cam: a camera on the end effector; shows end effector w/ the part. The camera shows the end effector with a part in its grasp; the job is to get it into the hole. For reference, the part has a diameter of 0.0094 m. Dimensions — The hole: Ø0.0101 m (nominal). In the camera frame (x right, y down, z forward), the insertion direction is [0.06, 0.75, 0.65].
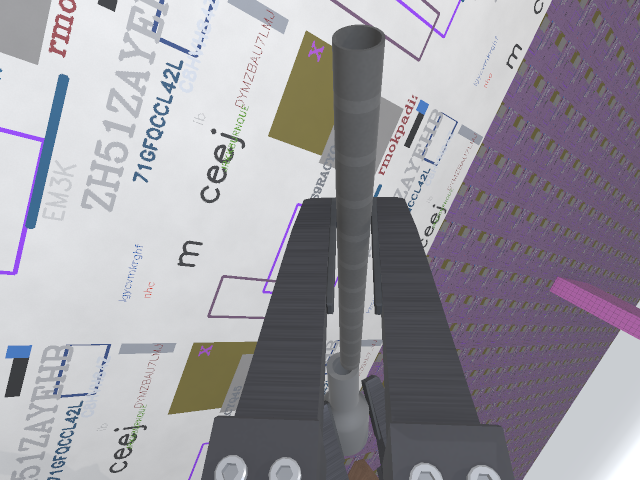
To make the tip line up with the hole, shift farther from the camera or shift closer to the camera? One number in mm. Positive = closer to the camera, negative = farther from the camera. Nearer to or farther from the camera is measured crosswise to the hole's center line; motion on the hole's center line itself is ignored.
0.4
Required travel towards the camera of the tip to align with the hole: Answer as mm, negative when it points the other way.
0.4
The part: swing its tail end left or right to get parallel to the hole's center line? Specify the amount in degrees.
1 deg left
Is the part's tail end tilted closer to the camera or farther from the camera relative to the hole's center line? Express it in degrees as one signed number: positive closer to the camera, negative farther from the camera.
12
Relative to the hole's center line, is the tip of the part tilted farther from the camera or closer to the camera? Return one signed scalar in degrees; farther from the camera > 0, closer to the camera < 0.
12
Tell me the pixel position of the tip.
[350, 360]
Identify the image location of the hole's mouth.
[342, 365]
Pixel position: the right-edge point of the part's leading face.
[359, 360]
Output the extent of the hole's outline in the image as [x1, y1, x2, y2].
[332, 356, 353, 375]
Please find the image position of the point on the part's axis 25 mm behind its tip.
[350, 338]
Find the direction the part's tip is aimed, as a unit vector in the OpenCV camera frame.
[0.05, 0.60, 0.80]
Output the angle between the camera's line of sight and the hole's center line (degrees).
32
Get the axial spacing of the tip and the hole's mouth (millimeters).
3.7
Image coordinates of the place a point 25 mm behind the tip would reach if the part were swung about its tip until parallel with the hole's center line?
[349, 328]
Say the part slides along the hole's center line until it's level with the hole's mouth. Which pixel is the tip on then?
[350, 364]
